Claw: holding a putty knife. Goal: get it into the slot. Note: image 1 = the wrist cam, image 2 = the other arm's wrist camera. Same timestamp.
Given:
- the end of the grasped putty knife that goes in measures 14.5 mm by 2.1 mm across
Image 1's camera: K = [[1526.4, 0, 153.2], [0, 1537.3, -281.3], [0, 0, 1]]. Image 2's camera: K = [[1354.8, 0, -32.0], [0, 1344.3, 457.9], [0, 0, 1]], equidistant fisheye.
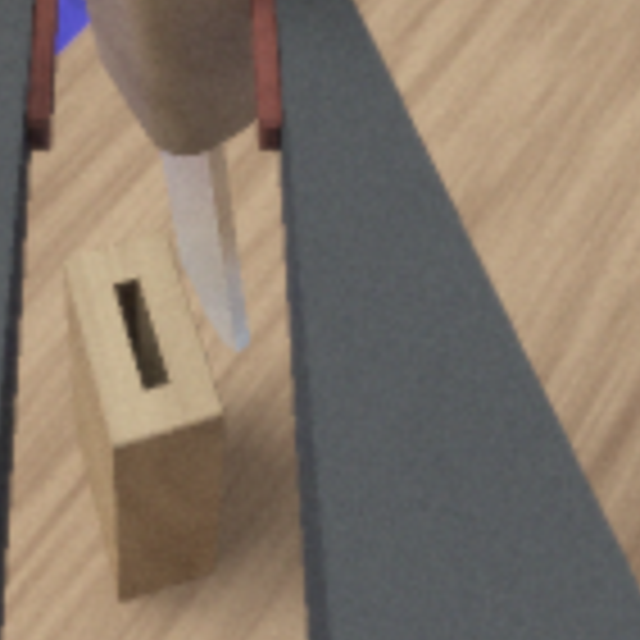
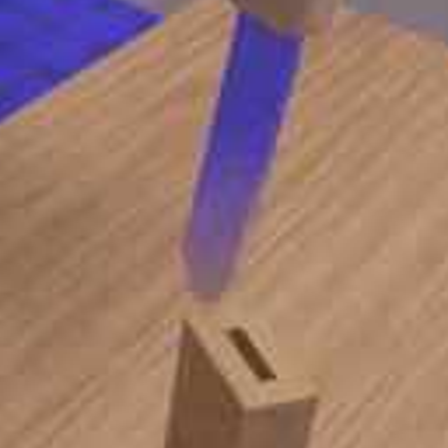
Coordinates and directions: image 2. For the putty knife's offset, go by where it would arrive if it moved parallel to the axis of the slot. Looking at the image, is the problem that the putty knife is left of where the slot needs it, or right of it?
It's left of it.

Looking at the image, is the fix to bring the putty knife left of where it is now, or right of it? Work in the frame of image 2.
The fix is to bring it right.

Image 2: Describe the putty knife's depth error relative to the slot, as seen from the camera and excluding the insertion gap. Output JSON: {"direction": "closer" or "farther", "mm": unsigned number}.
{"direction": "farther", "mm": 1.6}

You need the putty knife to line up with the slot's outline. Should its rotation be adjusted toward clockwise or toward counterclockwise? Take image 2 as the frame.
It should be adjusted toward clockwise.

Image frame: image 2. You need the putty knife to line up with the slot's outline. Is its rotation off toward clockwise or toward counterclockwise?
It's off toward counterclockwise.

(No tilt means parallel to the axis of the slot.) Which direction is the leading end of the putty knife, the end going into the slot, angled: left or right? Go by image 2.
left

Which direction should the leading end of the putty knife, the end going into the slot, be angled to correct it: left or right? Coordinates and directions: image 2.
right

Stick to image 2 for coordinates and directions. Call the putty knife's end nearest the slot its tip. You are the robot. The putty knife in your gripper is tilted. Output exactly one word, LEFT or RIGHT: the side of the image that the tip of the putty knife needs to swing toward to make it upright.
RIGHT

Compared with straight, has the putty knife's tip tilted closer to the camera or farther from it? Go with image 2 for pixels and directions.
Closer to the camera.
